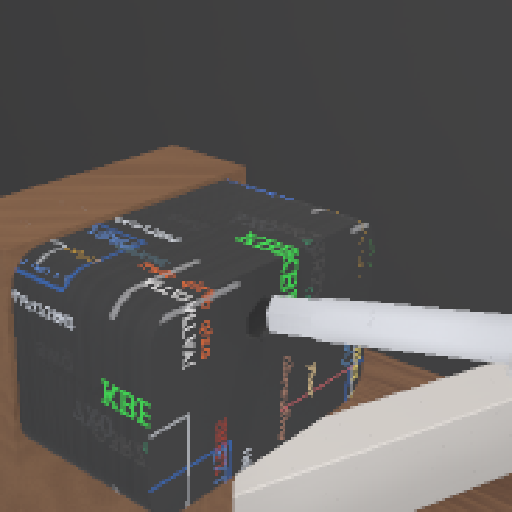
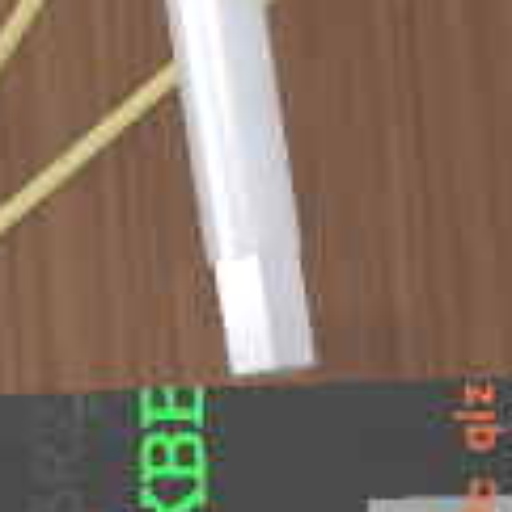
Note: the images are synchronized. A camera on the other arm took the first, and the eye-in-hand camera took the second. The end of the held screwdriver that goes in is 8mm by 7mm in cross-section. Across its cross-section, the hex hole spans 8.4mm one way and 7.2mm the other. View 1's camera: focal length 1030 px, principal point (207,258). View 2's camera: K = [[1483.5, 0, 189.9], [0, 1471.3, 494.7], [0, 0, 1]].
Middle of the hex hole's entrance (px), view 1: (262,319)
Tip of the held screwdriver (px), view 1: (275,314)
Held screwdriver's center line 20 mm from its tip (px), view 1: (371,324)
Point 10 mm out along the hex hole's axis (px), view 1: (304,336)
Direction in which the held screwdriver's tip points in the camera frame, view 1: [-0.81, -0.06, 0.58]
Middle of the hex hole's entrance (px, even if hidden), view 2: (277,411)
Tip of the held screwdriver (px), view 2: (273,374)
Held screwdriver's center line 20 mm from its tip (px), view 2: (236,140)
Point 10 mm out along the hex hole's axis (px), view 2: (274,298)
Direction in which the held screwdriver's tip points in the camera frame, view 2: [0.16, 0.99, 0.06]
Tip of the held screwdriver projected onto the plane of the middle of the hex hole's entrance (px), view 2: (274,407)
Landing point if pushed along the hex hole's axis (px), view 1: (263,309)
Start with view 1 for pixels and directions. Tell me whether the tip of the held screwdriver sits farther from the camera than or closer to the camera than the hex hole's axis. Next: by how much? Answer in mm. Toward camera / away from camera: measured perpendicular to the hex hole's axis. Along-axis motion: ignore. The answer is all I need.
1 mm closer
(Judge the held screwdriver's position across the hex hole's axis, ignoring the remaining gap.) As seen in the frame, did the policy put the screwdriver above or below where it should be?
Above
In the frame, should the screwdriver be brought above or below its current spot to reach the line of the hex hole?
Below
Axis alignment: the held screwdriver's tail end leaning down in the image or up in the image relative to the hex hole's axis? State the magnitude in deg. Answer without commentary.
13° up
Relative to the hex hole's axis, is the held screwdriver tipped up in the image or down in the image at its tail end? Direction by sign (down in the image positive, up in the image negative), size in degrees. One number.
-13
